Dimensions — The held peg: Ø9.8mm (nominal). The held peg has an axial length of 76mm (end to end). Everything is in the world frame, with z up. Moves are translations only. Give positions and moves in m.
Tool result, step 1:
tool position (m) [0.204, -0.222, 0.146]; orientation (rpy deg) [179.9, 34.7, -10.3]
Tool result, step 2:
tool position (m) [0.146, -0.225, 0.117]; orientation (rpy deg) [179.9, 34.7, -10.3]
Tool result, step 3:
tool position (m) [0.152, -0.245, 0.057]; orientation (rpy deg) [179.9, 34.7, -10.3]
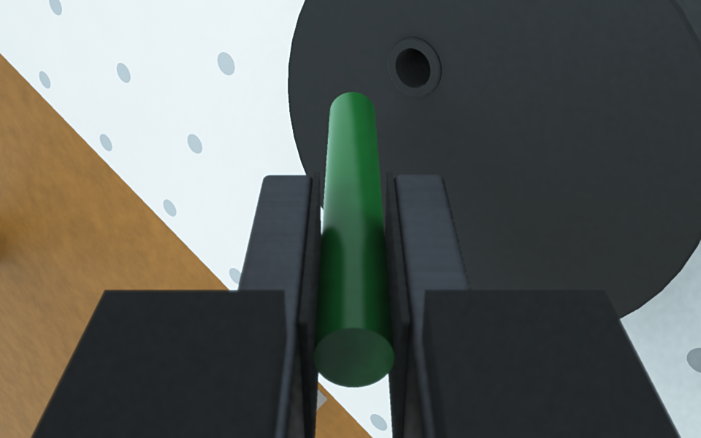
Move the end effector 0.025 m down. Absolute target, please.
[0.152, -0.245, 0.032]
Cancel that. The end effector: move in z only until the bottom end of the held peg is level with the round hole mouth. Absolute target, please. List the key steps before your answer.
Now at [0.152, -0.245, 0.057]
Move by [0.000, 0.000, -0.032]
x: 0.152 + 0.000 = 0.152
y: -0.245 + 0.000 = -0.245
z: 0.057 - 0.032 = 0.025
=> [0.152, -0.245, 0.025]
